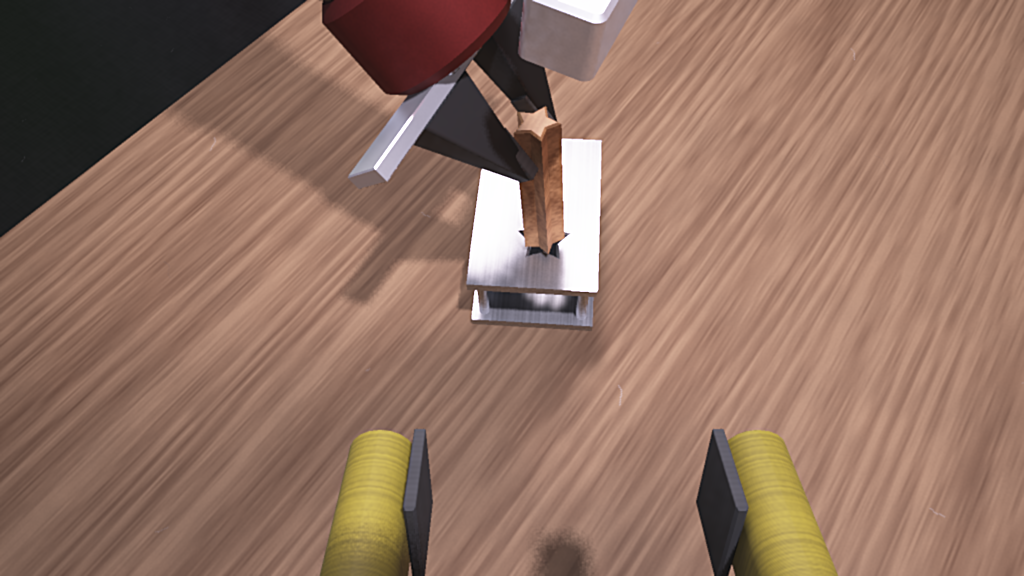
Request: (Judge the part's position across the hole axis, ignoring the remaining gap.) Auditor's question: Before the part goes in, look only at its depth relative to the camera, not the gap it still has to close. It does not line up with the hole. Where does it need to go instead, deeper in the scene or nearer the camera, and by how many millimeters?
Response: Deeper in the scene, 2.2 mm

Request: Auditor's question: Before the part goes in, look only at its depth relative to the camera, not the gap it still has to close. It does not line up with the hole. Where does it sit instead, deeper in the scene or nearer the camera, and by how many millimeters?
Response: Nearer the camera, 2.2 mm

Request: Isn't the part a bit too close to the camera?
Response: Yes

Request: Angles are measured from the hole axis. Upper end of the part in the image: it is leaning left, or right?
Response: left

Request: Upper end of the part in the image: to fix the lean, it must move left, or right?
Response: right

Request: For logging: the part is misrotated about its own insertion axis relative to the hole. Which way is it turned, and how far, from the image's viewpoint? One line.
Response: clockwise 20 degrees

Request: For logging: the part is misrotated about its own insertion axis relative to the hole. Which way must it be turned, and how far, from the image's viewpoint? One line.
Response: counterclockwise 20 degrees
